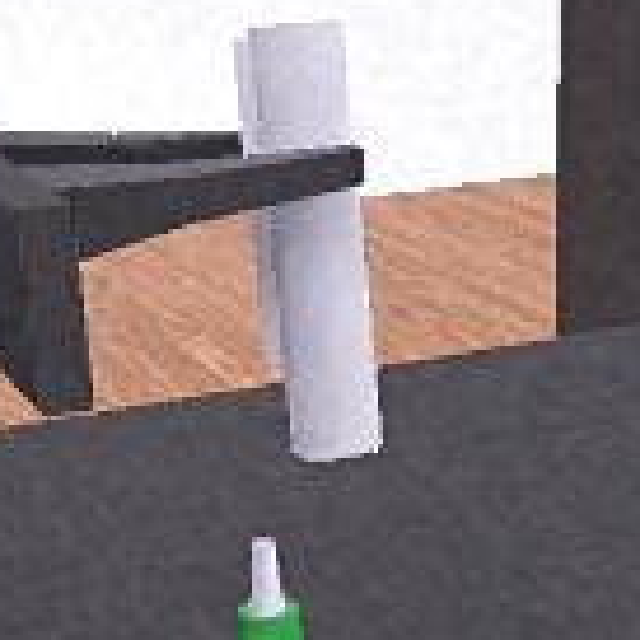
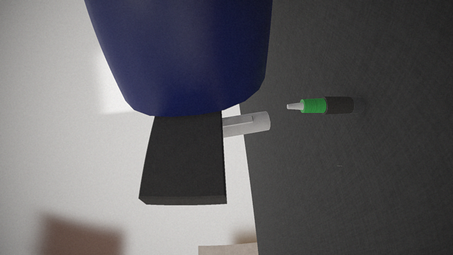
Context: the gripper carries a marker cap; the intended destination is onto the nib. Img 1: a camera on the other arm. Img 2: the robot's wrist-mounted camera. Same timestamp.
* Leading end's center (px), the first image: [337, 449]
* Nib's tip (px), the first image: [263, 542]
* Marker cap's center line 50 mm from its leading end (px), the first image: [300, 84]
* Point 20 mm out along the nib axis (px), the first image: [253, 408]
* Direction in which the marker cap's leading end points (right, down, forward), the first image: [0.09, 0.93, 0.35]
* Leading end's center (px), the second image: [267, 120]
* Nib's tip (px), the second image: [287, 106]
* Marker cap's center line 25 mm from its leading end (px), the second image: [230, 126]
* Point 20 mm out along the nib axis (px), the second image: [257, 108]
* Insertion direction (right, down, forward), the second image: [1.00, -0.06, 0.02]
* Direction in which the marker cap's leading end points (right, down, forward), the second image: [0.98, -0.16, 0.11]
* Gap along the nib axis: 12 mm
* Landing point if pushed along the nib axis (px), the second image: [284, 119]
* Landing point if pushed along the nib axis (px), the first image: [341, 527]

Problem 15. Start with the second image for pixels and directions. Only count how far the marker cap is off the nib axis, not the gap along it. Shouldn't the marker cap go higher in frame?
Yes

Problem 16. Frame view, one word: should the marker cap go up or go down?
up

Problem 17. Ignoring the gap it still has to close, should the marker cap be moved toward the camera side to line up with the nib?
Yes

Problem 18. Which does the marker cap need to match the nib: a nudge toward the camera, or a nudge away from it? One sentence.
It needs a nudge toward the camera.

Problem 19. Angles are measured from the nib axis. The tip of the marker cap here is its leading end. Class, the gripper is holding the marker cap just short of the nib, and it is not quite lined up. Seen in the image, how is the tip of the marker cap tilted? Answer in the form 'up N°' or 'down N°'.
up 5°

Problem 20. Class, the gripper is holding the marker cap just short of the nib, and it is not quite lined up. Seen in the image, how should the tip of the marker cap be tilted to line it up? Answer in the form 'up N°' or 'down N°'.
down 5°

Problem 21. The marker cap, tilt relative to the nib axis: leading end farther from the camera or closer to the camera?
Farther

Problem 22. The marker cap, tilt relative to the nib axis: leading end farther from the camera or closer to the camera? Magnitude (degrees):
Farther, 5 deg

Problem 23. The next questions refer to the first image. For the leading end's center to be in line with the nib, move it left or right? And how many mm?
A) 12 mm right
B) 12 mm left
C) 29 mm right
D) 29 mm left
B

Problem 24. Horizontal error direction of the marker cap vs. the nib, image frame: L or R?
R
